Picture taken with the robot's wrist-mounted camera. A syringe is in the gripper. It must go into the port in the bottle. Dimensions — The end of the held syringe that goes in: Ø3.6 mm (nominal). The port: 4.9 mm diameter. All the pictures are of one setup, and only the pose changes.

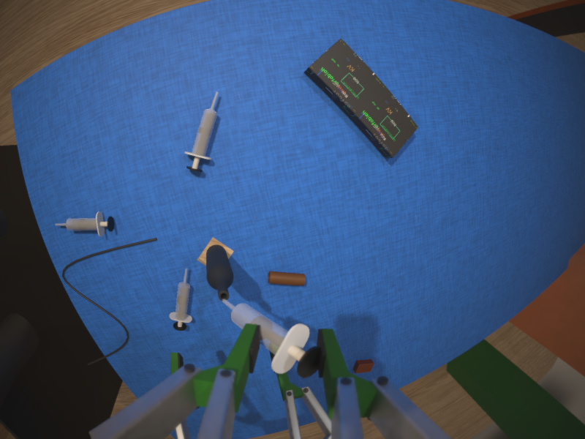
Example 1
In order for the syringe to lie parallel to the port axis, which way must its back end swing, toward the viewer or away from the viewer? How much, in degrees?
Toward, 6°
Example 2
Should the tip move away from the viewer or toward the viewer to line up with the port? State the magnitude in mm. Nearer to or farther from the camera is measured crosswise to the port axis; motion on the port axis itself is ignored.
Toward, 2 mm

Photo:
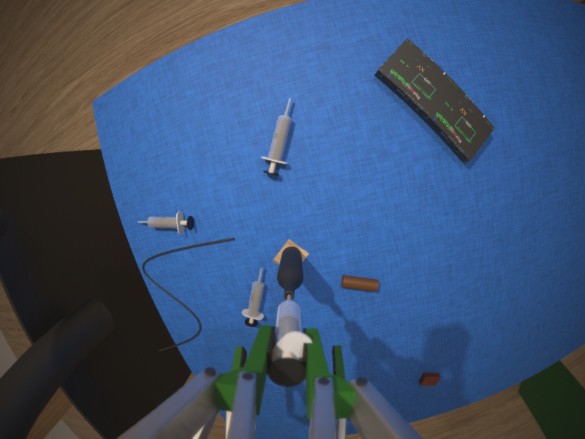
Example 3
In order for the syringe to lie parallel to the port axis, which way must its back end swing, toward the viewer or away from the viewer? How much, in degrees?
Toward, 4°
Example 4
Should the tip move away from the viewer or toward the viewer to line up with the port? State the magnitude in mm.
0 mm

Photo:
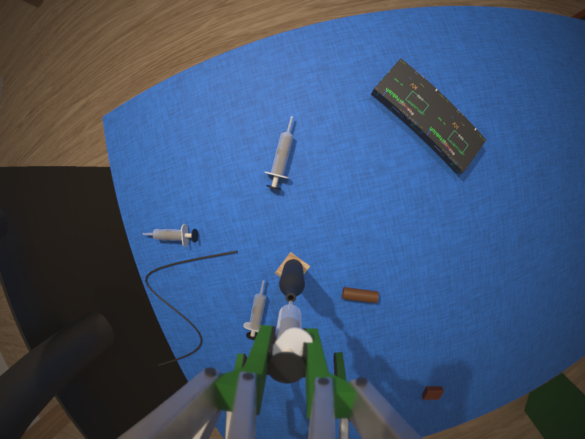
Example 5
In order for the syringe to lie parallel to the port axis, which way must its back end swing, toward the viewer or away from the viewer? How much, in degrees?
Toward, 4°
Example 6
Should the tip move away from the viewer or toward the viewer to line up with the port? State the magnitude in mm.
Toward, 2 mm

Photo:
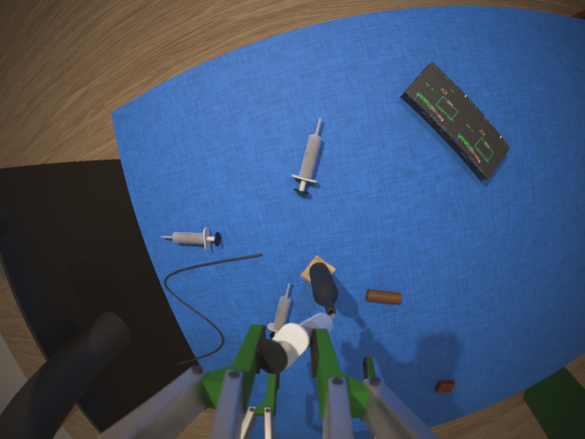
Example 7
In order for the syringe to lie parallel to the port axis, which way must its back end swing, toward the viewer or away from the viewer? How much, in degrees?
Away, 17°
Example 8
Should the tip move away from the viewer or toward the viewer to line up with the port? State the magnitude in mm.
Away, 3 mm
